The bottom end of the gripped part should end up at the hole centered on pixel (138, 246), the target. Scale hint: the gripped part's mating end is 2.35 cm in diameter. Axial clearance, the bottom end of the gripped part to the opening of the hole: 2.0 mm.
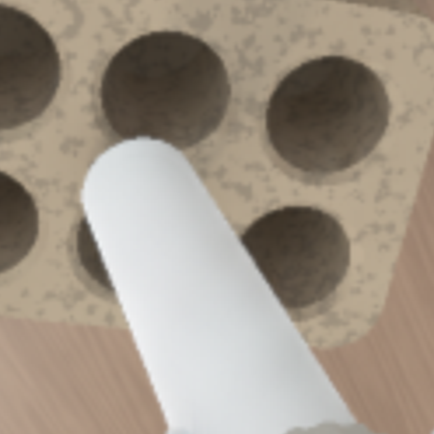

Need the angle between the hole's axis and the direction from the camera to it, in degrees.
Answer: 29°
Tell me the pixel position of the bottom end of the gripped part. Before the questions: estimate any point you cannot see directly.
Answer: (138, 189)
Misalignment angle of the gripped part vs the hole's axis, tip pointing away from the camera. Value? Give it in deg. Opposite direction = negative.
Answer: -1
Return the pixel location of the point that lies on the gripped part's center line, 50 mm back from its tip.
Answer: (204, 318)
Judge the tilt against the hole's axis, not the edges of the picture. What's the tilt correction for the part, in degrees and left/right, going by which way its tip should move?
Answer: 10° right
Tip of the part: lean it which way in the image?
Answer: Right
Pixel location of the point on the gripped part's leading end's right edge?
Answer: (187, 180)
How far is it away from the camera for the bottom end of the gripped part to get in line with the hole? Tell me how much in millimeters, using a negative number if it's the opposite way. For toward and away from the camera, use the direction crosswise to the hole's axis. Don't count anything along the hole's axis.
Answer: 14
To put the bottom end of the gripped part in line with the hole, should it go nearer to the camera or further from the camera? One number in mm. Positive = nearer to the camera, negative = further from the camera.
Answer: -14
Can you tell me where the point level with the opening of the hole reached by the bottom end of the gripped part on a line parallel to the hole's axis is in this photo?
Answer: (137, 185)
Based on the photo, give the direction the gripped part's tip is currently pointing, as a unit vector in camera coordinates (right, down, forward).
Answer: [-0.29, -0.39, 0.87]
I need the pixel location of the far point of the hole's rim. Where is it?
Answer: (144, 298)
